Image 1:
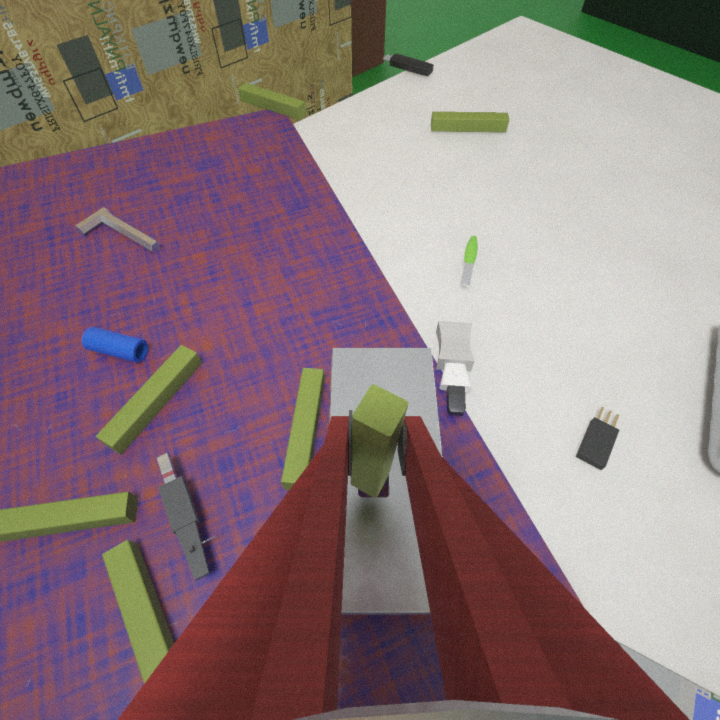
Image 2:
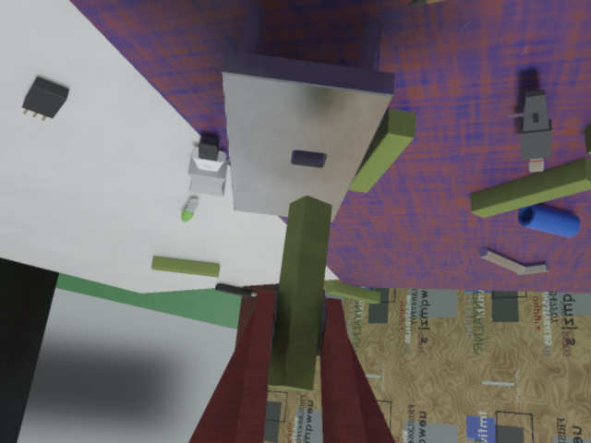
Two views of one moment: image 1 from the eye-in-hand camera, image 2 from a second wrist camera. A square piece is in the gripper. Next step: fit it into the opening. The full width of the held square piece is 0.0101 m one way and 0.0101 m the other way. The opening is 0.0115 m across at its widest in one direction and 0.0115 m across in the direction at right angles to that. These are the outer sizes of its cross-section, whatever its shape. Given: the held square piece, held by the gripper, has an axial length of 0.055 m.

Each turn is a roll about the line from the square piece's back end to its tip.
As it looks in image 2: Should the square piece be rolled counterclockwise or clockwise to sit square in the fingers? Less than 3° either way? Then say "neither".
counterclockwise

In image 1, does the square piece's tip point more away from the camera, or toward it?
away
